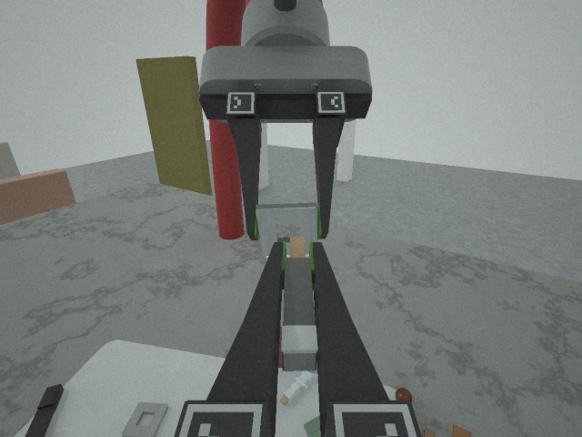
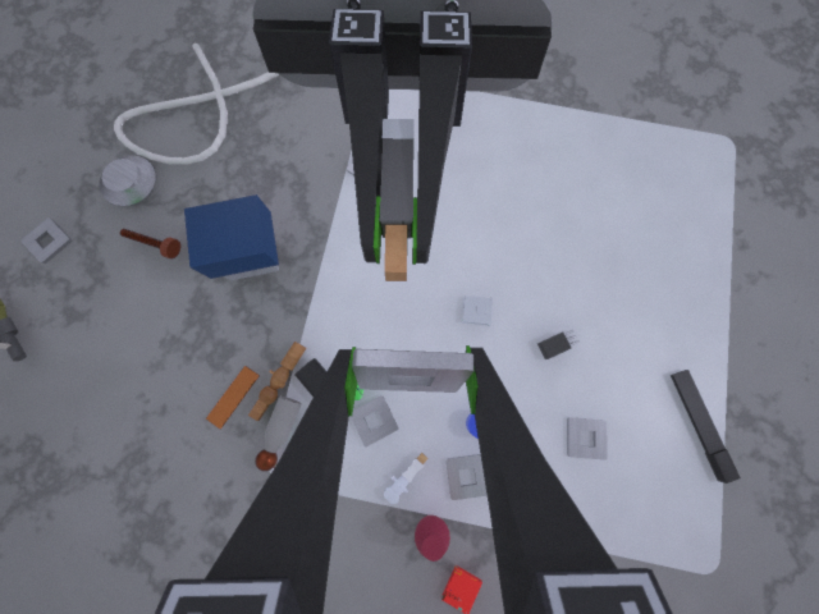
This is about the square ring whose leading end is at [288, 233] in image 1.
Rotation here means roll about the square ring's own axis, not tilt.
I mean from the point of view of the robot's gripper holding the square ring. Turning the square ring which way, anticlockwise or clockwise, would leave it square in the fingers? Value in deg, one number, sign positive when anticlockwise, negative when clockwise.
3
